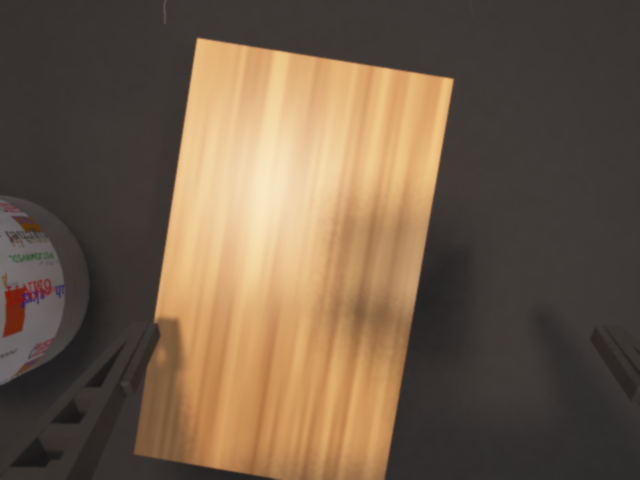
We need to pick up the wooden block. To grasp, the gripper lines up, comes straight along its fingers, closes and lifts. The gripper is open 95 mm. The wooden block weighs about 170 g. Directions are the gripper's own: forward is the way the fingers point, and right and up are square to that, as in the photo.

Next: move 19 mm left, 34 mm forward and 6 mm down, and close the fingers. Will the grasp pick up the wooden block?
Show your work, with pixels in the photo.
Open fingertips: (133, 260) and (460, 262)
Their height above the table: 21 mm
Way in: clear.
The fingers overlap it by 28 mm from their tips.
Width at the pads: 63 mm
Once gripped, the pads press on it about 10° from head-on.
Weight: about 170 g
Center of mass: (296, 262)
The pads can hold that.
Answer: Yes.
